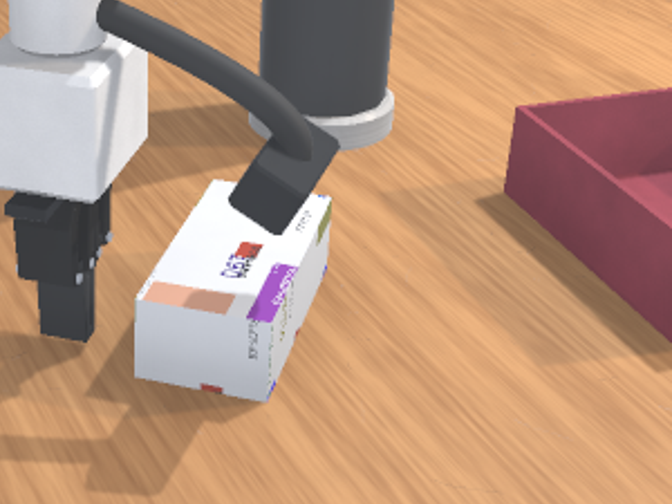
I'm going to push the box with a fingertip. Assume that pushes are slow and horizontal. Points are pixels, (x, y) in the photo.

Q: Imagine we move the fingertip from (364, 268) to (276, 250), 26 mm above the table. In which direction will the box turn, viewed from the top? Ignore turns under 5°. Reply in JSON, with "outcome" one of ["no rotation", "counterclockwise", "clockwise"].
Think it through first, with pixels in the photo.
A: In the photo, it goes mostly left.
The center of mass is at (237, 282). Projected to the push's height, it's at (238, 273).
The push's line passes above the center of mass.
Pushing left, above the center of mass, turns it counterclockwise.
Answer: {"outcome": "counterclockwise"}
